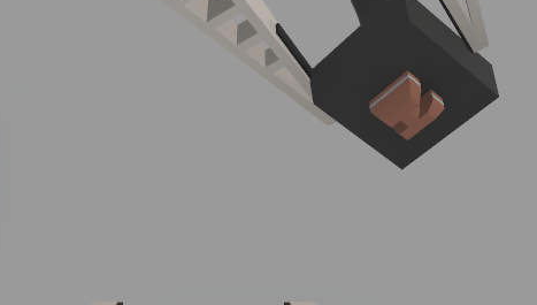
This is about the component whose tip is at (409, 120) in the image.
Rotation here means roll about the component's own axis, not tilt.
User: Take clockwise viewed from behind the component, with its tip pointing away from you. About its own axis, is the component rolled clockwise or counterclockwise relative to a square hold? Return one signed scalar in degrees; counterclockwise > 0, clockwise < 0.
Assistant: -15
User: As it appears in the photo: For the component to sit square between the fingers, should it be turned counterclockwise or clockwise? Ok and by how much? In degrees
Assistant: 15 degrees clockwise
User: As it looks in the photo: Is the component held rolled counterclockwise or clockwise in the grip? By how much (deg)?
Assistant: 15 degrees counterclockwise
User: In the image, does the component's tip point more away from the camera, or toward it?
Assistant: Toward
